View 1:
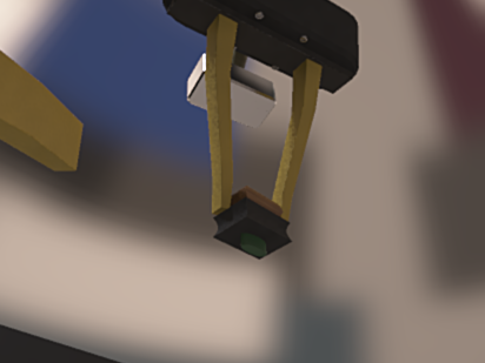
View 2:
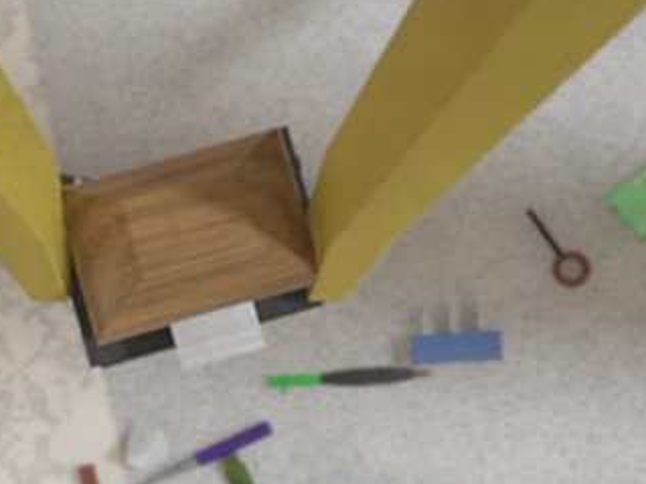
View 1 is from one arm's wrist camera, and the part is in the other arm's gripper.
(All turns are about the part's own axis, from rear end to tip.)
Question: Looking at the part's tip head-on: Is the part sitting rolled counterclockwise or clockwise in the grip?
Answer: Clockwise
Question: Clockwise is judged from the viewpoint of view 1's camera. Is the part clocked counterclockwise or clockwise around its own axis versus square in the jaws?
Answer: Clockwise
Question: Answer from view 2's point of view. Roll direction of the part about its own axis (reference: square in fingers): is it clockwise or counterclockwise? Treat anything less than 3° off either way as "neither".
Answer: Counterclockwise
